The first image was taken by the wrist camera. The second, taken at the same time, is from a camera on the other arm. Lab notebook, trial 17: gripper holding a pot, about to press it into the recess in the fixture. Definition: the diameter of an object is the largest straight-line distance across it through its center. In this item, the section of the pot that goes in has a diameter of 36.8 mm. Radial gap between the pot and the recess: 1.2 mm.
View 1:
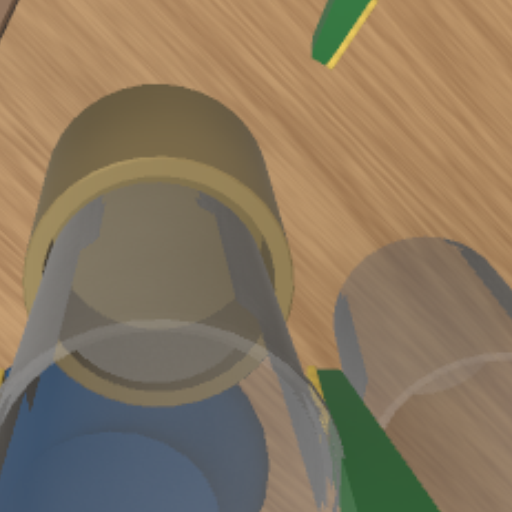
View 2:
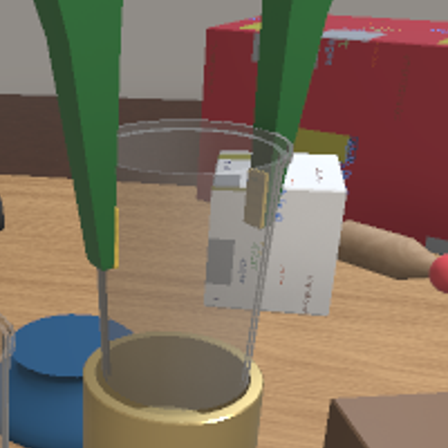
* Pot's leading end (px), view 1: x=155, y=286
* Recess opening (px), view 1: x=158, y=286
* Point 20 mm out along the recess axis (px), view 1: x=159, y=342
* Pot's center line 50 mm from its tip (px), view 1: x=156, y=453
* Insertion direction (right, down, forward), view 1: [0.00, -0.26, 0.97]
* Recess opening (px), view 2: x=171, y=372
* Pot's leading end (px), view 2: x=174, y=370
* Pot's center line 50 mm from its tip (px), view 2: x=184, y=180
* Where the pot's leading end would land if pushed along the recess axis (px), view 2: x=174, y=372
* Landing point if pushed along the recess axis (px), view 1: x=155, y=284
